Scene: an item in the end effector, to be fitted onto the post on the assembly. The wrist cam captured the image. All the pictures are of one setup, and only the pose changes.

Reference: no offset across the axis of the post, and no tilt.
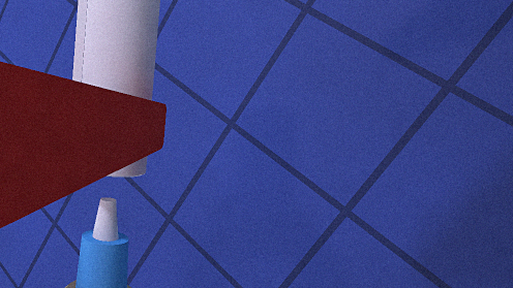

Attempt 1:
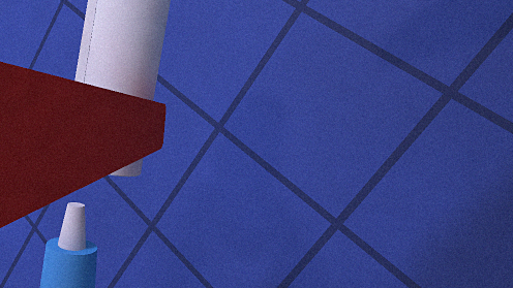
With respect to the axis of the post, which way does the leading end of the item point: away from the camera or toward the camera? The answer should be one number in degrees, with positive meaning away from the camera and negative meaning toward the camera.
-1
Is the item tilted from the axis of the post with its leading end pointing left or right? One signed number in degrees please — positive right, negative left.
-3

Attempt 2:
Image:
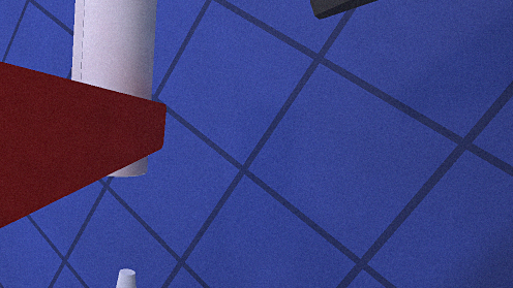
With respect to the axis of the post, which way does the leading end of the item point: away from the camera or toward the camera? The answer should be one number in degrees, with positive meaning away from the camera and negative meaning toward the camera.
0
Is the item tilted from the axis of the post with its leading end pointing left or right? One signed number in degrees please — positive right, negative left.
1

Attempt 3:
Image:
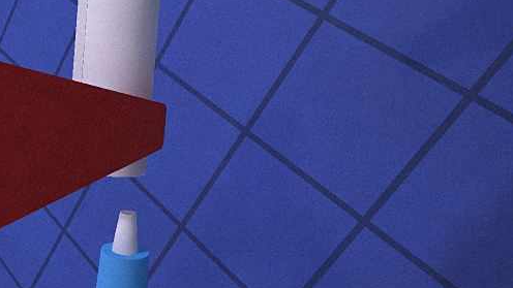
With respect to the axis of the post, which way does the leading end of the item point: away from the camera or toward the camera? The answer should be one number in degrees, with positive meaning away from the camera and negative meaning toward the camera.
0
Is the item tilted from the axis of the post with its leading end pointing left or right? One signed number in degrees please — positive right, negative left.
0

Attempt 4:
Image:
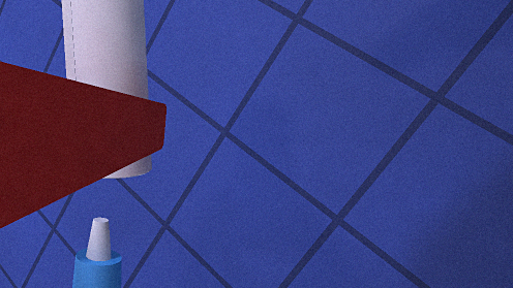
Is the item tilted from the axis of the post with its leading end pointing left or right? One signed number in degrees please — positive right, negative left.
7

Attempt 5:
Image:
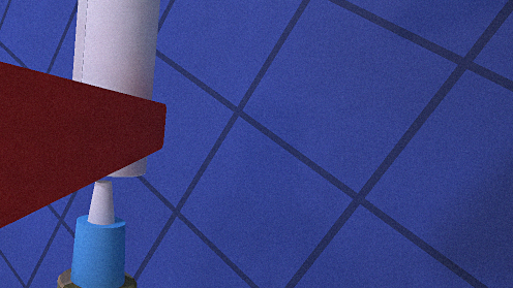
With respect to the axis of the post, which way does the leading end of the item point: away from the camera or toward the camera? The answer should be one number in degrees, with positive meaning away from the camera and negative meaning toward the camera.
1
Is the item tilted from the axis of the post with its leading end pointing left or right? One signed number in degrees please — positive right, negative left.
-1

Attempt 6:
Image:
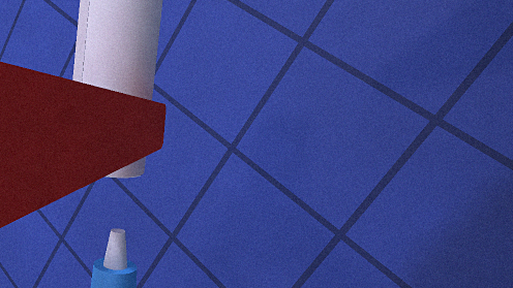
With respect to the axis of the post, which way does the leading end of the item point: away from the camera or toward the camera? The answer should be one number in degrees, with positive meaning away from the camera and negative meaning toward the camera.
2
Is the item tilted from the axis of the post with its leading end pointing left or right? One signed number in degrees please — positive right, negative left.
-1

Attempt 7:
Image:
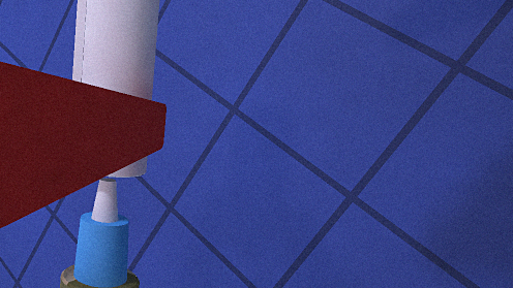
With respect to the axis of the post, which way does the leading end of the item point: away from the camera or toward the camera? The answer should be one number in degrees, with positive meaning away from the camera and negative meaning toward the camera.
0
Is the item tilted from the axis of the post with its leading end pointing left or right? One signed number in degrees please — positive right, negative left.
0
